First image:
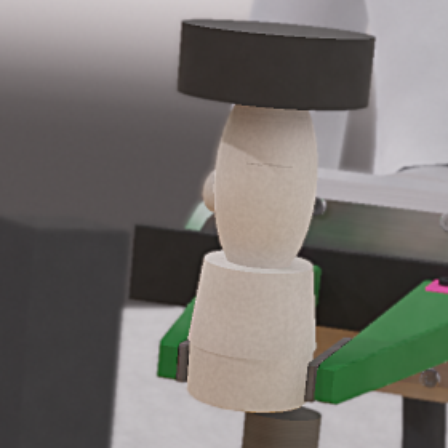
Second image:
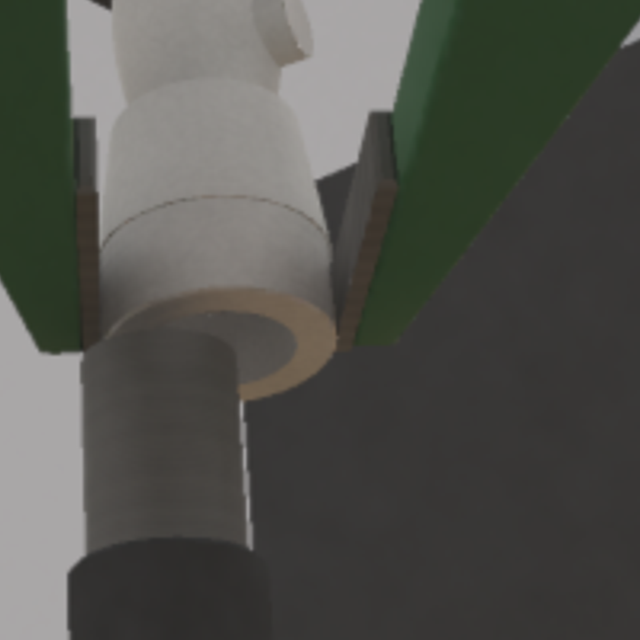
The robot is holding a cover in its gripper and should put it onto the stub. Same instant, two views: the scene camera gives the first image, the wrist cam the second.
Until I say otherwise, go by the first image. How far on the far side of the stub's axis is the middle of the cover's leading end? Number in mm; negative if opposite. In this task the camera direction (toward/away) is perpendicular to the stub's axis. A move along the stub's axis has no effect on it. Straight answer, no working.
-3.0
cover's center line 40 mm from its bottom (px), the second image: x=196, y=16
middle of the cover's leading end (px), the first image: x=247, y=394

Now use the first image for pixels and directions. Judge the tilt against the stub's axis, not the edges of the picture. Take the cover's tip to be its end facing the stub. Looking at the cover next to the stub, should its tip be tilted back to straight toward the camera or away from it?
Its tip should be tilted back toward the camera.

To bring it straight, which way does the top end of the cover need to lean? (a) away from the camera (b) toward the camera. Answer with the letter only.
a
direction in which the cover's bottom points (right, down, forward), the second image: [0.06, 0.89, -0.46]
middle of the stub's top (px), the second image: x=158, y=362
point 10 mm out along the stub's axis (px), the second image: x=154, y=263
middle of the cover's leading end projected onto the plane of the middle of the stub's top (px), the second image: x=221, y=380
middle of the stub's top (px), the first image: x=283, y=411
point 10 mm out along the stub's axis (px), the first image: x=289, y=357
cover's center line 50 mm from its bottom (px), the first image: x=271, y=114
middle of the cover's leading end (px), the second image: x=219, y=350
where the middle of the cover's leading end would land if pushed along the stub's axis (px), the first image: x=245, y=410

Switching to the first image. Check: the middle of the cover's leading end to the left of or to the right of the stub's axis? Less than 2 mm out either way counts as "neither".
left

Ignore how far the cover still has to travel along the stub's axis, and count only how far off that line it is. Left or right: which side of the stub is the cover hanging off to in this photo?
left

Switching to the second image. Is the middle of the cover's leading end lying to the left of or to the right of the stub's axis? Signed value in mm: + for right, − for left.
5.7

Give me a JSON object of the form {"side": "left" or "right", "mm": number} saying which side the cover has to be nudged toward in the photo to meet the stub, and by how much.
{"side": "left", "mm": 5.7}

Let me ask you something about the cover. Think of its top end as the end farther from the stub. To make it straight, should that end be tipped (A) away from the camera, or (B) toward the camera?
B
